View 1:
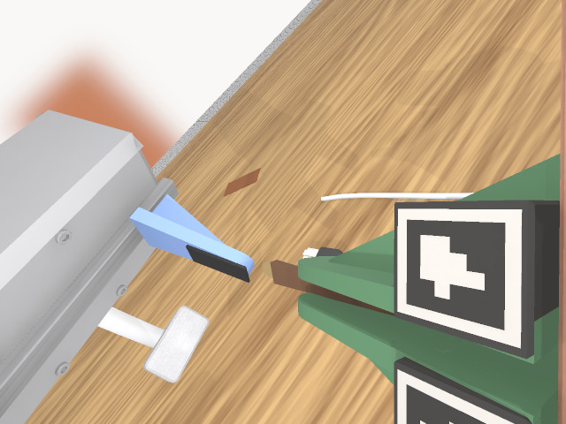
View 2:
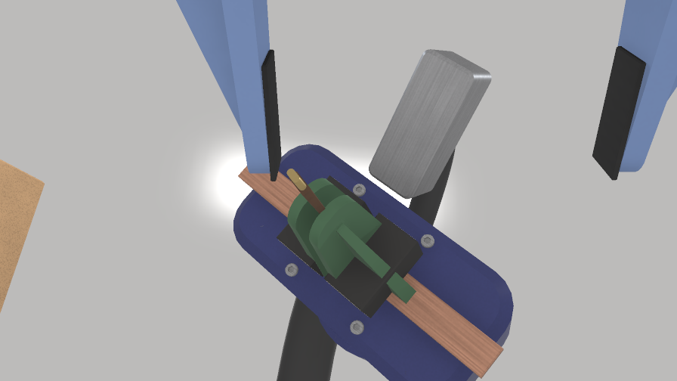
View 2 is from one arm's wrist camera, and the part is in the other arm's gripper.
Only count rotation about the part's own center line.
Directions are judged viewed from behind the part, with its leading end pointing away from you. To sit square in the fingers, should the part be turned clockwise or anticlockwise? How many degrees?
12 degrees clockwise
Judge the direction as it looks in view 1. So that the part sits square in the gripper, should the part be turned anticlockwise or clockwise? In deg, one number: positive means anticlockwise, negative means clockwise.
-12
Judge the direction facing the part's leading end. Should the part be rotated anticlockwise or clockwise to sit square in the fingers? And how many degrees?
12 degrees anticlockwise
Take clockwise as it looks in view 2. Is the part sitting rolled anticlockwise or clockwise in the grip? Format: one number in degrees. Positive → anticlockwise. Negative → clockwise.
-12
